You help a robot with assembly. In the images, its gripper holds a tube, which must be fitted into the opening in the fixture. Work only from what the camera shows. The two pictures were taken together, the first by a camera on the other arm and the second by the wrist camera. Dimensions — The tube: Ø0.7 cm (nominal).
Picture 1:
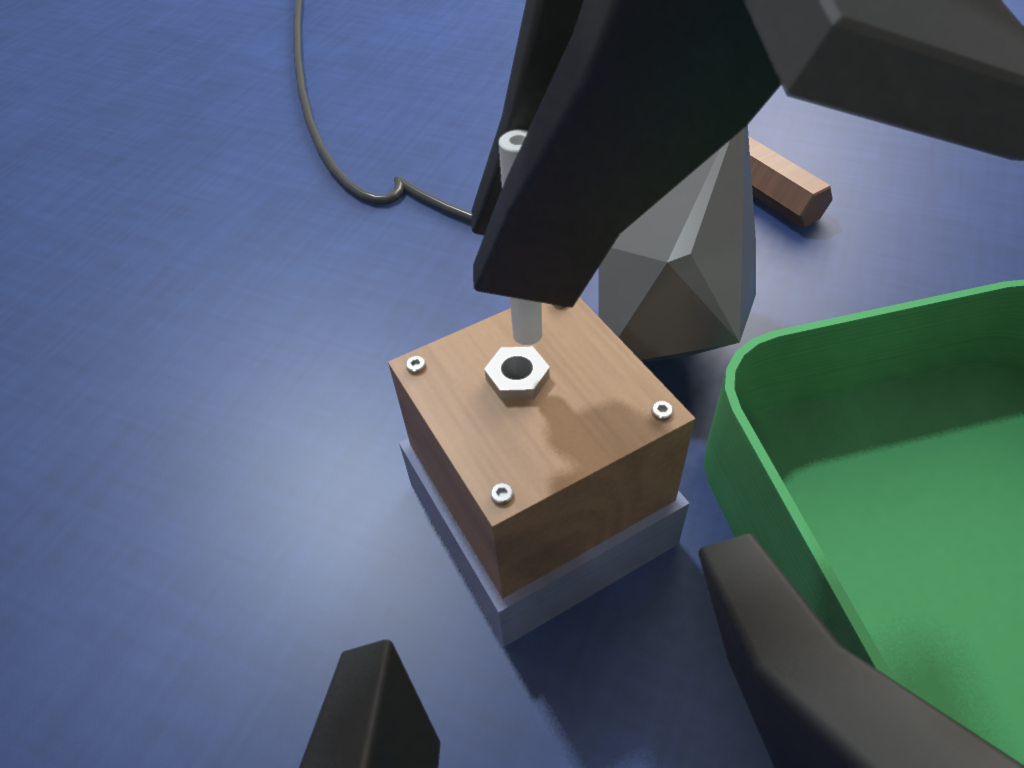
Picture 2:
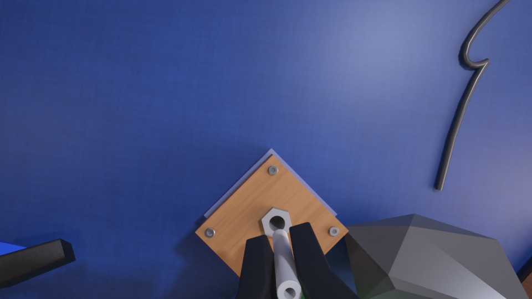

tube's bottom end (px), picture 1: [527, 334]
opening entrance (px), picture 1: [516, 367]
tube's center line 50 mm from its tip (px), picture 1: [518, 140]
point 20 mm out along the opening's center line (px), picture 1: [512, 308]
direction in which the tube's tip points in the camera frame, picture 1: [0.05, 0.64, 0.76]
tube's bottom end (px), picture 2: [279, 236]
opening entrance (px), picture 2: [277, 223]
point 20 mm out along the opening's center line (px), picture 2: [279, 236]
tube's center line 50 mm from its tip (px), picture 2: [289, 293]
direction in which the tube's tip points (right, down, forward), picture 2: [0.00, 0.00, 1.00]
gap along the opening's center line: 11.6 mm
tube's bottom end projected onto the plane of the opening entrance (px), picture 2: [278, 229]
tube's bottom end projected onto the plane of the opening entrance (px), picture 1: [529, 367]
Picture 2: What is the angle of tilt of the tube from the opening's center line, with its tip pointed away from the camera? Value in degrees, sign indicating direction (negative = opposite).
0
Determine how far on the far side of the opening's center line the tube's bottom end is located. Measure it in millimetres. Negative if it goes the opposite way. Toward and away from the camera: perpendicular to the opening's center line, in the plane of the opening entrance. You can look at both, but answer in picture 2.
3.0
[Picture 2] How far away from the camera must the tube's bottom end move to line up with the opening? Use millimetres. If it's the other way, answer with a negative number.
-3.0
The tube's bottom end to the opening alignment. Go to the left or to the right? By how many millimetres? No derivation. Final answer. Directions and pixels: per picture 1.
left, 3.0 mm
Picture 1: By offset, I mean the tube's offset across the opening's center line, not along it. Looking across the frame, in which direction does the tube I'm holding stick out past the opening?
To the right.
